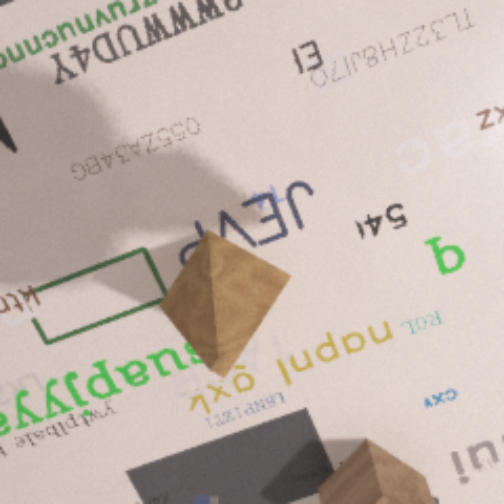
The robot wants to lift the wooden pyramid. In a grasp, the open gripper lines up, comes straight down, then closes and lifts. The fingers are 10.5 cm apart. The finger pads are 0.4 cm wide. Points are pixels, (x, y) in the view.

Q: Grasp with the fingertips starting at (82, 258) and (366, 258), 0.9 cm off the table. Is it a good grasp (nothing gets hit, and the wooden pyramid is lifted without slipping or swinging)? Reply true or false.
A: false
